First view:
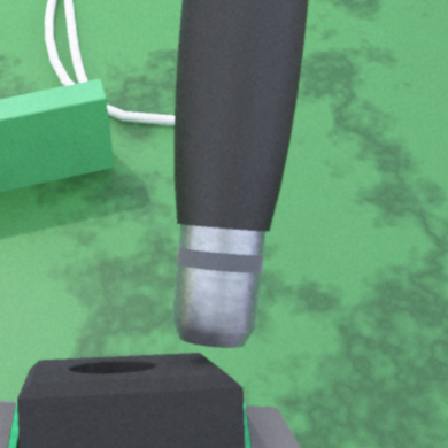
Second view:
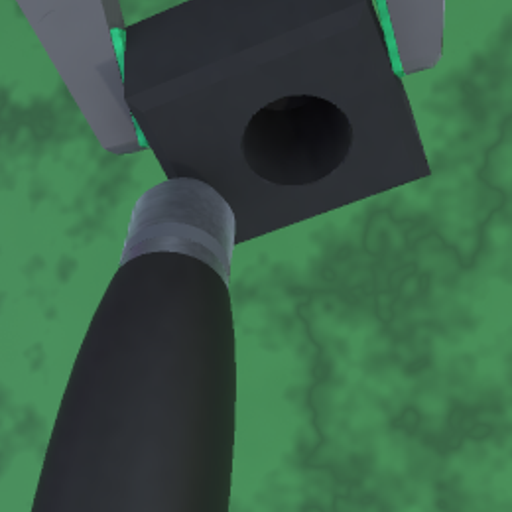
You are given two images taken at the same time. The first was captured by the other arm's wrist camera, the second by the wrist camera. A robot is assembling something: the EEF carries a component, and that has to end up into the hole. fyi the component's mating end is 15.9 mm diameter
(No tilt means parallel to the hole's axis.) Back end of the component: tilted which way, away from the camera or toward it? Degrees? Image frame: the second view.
Toward the camera, 3°
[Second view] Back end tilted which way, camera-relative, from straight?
Toward the camera.
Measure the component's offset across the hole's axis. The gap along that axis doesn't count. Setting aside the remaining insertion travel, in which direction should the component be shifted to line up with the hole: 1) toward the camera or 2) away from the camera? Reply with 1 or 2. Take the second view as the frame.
1
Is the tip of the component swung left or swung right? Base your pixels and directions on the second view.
It's swung right.
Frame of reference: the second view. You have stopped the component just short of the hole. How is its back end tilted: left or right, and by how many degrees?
Left, 8°
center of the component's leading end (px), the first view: [212, 341]
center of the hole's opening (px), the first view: [112, 366]
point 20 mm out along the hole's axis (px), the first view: [108, 258]
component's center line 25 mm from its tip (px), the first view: [224, 209]
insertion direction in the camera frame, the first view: [0.04, 1.00, 0.03]
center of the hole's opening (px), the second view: [296, 142]
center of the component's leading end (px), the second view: [185, 211]
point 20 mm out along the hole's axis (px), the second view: [310, 224]
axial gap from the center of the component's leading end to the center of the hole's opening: 4 mm
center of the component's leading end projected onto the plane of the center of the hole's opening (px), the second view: [184, 197]
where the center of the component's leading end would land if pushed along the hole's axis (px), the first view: [212, 360]
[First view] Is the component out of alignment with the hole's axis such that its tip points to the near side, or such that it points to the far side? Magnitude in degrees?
4° to the far side
